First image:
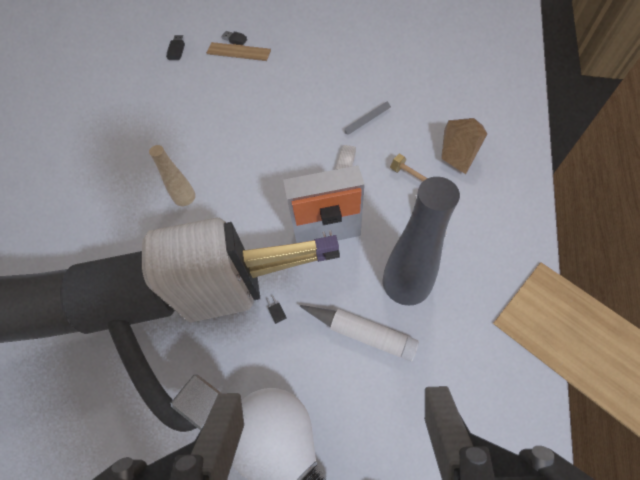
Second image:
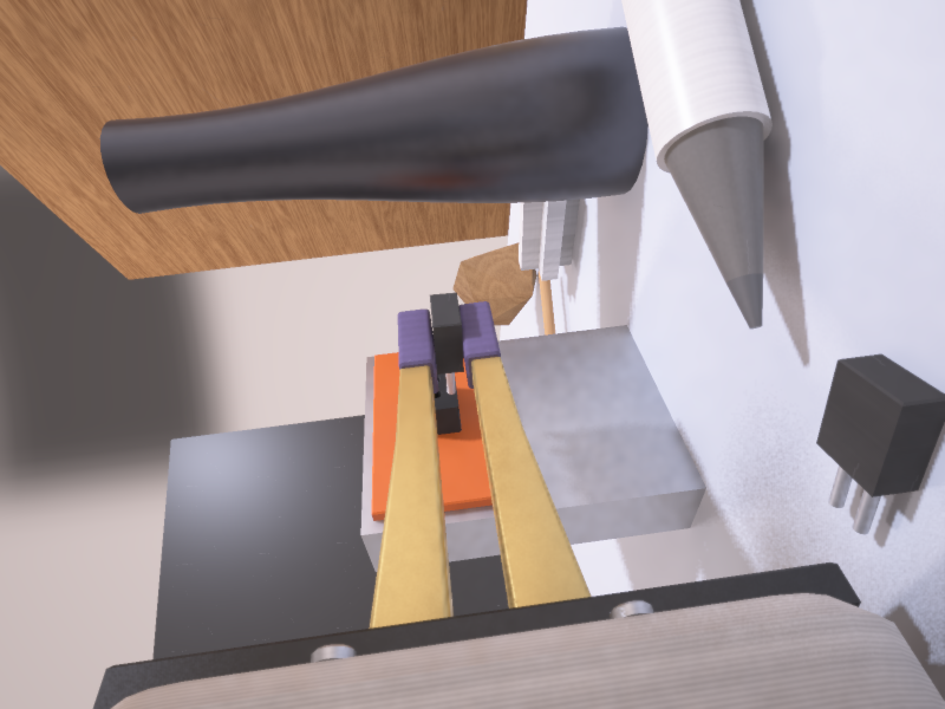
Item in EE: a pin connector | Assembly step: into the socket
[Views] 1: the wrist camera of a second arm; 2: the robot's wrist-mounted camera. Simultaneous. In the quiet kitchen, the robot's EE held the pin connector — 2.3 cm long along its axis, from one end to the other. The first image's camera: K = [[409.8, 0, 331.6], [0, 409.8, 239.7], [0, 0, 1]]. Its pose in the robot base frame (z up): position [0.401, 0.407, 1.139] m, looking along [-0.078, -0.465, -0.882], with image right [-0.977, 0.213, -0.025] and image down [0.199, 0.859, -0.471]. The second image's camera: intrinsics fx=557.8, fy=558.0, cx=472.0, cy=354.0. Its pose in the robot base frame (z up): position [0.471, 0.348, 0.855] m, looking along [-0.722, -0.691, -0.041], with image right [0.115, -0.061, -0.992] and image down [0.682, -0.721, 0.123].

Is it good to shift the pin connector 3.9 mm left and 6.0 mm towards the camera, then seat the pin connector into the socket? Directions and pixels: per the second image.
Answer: Not yet. That move goes the wrong way. Swing the pin connector's rear end 2° left, pivoting on its tip. Shift the pin connector 3.9 mm left and 6.0 mm away from the camera. Then guide it straight in.
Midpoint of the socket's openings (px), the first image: x=332, y=220
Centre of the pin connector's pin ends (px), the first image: x=326, y=231
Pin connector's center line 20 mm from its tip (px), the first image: x=332, y=253
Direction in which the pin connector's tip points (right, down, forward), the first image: [-0.21, -0.88, 0.43]
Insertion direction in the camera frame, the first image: [-0.21, -0.86, 0.47]
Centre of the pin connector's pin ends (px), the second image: x=450, y=383
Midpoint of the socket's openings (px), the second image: x=435, y=386
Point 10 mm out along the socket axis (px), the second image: x=430, y=358
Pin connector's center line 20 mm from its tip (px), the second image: x=446, y=320
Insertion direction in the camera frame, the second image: [0.06, 0.72, 0.69]
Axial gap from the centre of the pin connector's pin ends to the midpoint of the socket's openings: 6.5 mm
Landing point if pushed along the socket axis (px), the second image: x=452, y=401
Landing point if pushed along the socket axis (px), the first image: x=325, y=224
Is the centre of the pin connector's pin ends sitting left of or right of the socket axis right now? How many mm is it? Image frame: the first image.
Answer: Left, 6.2 mm
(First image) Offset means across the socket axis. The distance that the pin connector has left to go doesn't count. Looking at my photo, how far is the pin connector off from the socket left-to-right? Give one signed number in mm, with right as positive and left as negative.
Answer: -6.2 mm
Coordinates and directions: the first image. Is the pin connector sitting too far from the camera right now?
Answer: Yes
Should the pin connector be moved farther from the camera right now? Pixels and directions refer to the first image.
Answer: No
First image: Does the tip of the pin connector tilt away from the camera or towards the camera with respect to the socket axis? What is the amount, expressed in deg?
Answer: Towards, 2°
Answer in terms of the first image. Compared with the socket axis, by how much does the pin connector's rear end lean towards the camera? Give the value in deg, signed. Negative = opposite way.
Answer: -2
